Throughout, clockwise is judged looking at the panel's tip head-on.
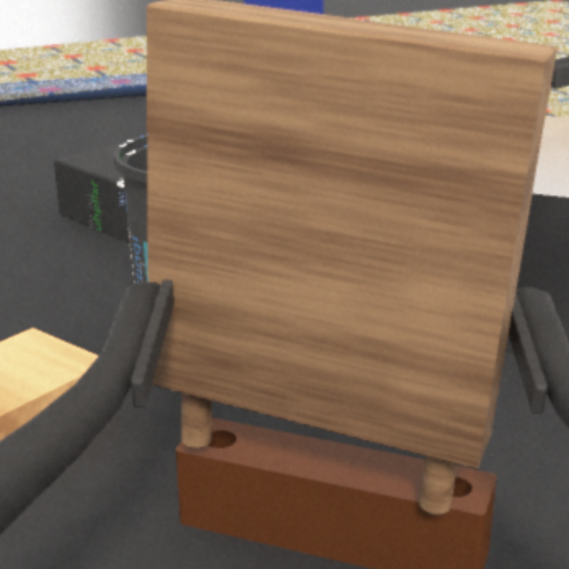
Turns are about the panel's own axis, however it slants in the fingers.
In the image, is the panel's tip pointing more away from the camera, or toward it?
away

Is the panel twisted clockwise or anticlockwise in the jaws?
anticlockwise

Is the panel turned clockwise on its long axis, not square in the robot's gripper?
no
